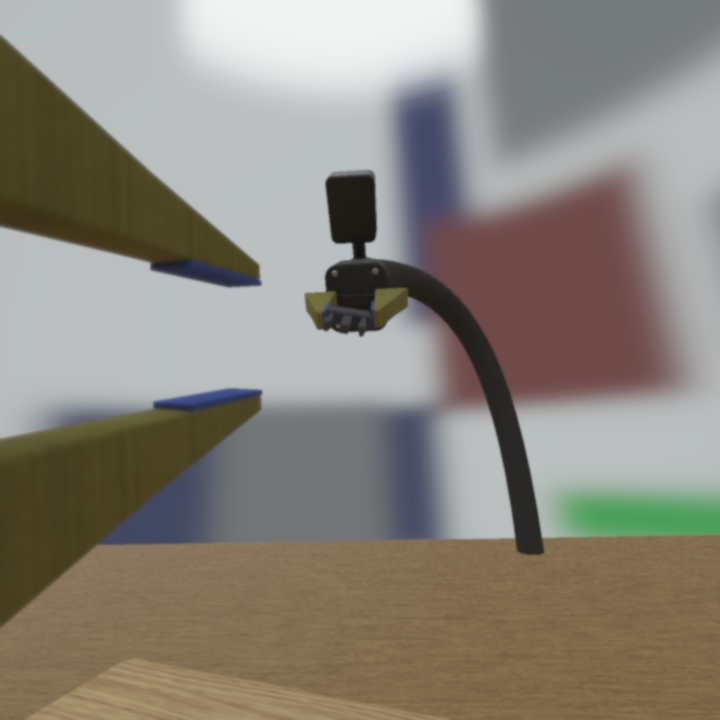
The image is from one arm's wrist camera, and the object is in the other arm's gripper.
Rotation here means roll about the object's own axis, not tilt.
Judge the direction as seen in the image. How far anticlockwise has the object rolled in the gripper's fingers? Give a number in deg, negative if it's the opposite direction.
-11
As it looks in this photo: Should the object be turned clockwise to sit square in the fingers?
no
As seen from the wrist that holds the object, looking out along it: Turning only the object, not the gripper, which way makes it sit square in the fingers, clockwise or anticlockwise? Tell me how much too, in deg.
11° clockwise
